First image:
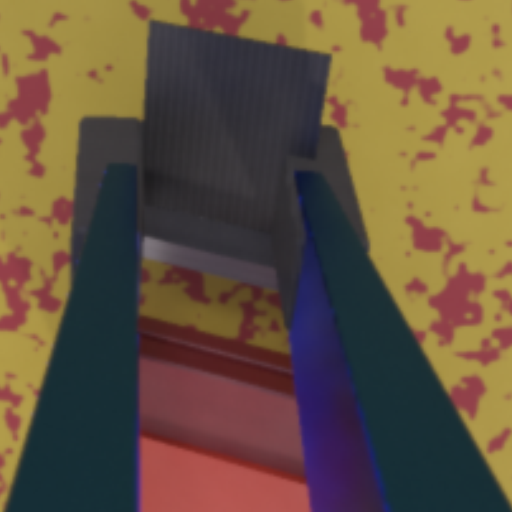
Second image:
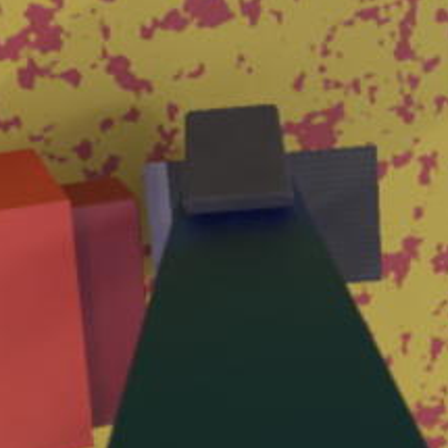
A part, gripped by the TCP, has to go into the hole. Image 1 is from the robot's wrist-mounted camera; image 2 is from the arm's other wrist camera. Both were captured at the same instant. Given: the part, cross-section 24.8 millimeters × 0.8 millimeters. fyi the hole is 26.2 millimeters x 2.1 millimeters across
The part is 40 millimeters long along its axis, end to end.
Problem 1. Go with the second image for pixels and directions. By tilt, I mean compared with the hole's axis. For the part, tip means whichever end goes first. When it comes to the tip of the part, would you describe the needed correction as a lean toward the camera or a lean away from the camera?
Toward
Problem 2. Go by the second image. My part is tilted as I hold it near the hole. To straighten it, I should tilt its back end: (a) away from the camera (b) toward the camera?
a
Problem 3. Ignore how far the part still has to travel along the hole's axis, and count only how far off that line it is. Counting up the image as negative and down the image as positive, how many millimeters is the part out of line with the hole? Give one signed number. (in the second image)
-10 mm
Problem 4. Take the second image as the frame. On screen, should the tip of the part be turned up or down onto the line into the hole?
down
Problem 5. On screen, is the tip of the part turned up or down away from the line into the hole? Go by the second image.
up
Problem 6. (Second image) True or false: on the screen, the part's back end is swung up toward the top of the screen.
False
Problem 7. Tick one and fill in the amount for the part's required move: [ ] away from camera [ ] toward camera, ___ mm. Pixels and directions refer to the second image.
Toward camera, 10 mm
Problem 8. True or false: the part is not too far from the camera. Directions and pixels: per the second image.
False
